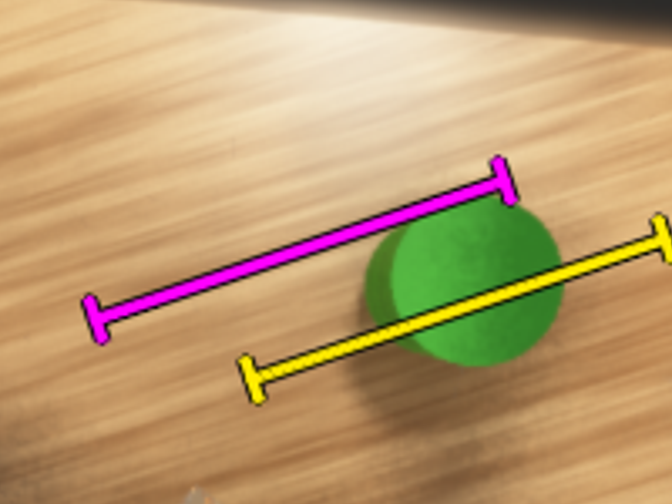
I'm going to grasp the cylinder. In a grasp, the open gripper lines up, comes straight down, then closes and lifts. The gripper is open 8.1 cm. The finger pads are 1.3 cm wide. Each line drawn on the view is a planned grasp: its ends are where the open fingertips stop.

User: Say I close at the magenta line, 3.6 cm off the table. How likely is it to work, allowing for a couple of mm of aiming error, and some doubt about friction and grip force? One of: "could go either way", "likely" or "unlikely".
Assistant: unlikely
